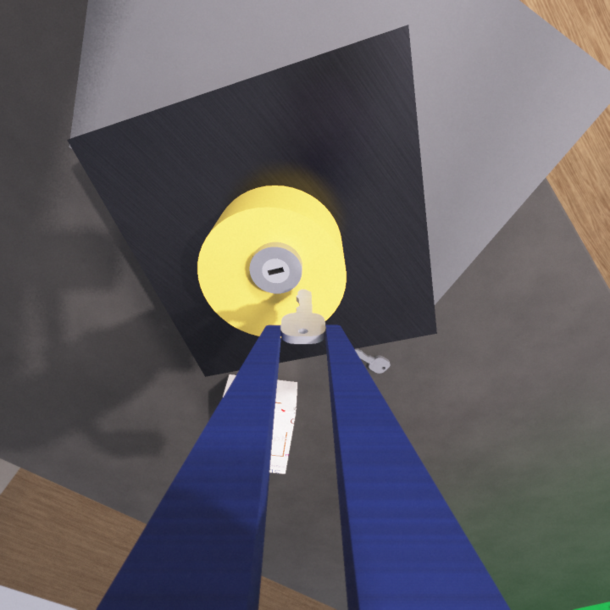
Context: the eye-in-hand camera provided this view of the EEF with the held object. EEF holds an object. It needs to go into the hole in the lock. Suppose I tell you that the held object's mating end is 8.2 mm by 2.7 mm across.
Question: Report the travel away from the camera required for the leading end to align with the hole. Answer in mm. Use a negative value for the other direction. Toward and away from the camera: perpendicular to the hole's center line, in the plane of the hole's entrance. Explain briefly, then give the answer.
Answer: Leading end at [303, 291], hole at [275, 271]
Gap along the axis ≈ 8.9 mm
Pushed straight in, it lands at [303, 283]
Its miss has a component of 8.0 px away from the camera
Scale that way ≈ 1.68 px/mm
Offset = 8.0 / 1.68 = 4.8 mm
Answer: -4.8

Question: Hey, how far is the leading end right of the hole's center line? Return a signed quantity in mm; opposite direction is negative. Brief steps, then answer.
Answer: Leading end at [303, 291], hole at [275, 271]
Gap along the axis ≈ 8.9 mm
Pushed straight in, it lands at [303, 283]
Its miss has a component of 29.2 px right
Scale that way ≈ 1.92 px/mm
Offset = 29.2 / 1.92 = 15.2 mm
Answer: 15.2

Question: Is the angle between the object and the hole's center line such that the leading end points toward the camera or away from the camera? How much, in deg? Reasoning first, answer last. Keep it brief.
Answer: Leading end at [303, 291]
30 mm back along its center line: [303, 323]
If it were straight, that would be at [300, 327]
The difference has a component of 4.3 px toward the camera
At about 1.85 px/mm, that's 4.3 / 1.85 = 2.3 mm
Its rear end leans asin(2.3 / 30) = 4° that way, so its leading end points away from the camera
Answer: Away, 4 deg

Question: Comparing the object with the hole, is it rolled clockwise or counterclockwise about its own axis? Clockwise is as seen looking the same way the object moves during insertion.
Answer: Clockwise

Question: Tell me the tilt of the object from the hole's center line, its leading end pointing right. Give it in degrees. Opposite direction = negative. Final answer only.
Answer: -1

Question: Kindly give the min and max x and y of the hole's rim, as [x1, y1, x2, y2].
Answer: [267, 266, 284, 275]

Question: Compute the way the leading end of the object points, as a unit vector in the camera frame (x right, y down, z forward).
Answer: [0.00, -0.49, 0.87]

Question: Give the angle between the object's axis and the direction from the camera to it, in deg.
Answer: 27 deg

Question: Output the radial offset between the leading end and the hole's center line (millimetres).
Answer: 15.9 mm
